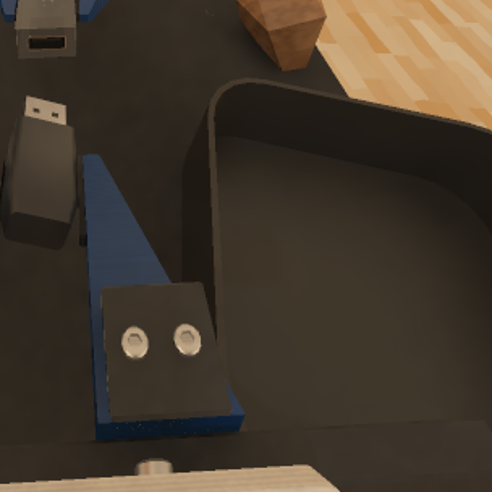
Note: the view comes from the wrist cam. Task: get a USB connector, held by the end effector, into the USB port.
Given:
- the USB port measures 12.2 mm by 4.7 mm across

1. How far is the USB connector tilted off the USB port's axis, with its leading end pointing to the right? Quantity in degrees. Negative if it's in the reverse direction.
+1

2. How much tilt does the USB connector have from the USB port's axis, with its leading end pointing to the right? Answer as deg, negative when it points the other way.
+1

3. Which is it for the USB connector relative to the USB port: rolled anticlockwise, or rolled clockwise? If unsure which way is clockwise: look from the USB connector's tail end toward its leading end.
Clockwise

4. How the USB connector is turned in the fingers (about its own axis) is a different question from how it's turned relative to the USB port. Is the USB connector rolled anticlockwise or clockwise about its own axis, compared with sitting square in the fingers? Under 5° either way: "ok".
Clockwise

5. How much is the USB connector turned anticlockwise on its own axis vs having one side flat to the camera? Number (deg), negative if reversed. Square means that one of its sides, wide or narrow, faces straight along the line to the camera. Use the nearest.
-14

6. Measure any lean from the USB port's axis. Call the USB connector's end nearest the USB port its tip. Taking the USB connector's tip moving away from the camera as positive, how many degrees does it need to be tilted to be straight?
-8°
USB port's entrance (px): (46, 43)
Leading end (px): (44, 106)
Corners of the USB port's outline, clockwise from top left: (28, 38), (64, 36), (64, 47), (29, 49)
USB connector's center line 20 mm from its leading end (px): (41, 156)
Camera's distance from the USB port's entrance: 16.8 cm
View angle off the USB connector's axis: 36°
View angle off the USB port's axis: 37°
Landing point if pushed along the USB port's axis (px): (45, 46)
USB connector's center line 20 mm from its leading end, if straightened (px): (42, 164)
